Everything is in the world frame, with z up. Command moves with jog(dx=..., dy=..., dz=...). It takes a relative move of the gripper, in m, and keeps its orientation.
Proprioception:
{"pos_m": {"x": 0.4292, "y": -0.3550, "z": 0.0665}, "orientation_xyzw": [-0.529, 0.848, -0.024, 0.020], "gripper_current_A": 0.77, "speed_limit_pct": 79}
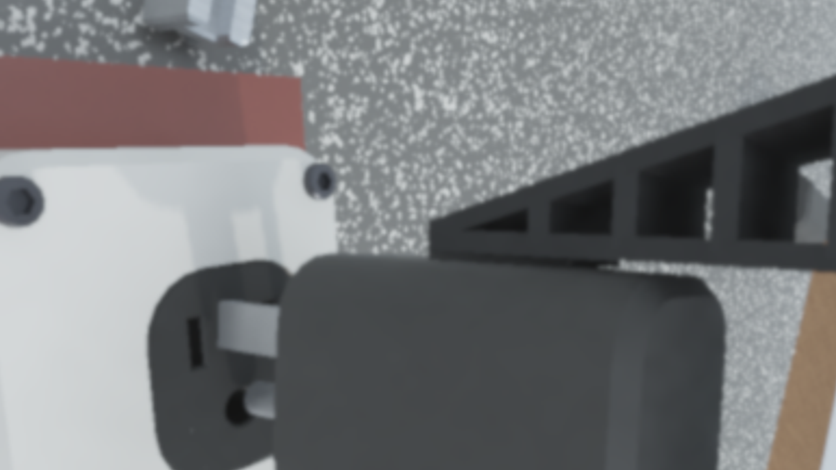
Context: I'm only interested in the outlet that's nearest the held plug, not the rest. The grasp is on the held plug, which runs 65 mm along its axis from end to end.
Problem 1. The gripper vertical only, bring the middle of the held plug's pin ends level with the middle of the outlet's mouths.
jog(dx=0.0000, dy=0.0000, dz=-0.0018)
